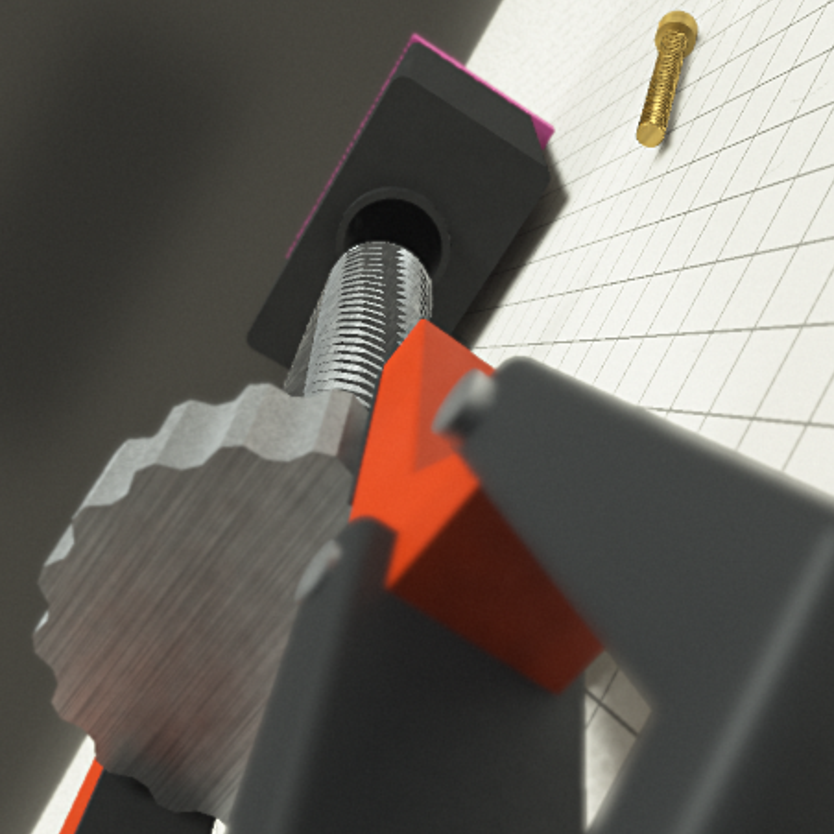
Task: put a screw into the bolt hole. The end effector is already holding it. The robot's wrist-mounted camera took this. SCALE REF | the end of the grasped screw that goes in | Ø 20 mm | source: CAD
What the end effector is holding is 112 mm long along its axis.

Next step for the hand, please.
Swing the screw's rear end 2.3° nearer to the camera, pivoting on its tip. Shift the screw 0.5 mm to the right and 0.9 mm further from the camera. Then push it straight in.

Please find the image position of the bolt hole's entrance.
(393, 247)

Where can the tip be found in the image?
(380, 290)

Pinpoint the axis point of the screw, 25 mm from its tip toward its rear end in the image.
(367, 339)

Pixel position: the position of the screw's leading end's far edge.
(370, 334)

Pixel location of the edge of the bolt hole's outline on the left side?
(344, 235)

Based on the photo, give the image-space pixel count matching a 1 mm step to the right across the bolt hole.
4.7

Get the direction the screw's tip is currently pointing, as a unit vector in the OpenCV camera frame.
[0.00, -0.46, 0.89]

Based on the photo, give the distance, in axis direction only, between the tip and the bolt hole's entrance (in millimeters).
34.5

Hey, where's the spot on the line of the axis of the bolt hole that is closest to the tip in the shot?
(382, 295)

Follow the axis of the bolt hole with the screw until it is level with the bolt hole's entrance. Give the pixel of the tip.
(391, 243)

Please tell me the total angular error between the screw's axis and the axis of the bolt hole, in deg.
2.4
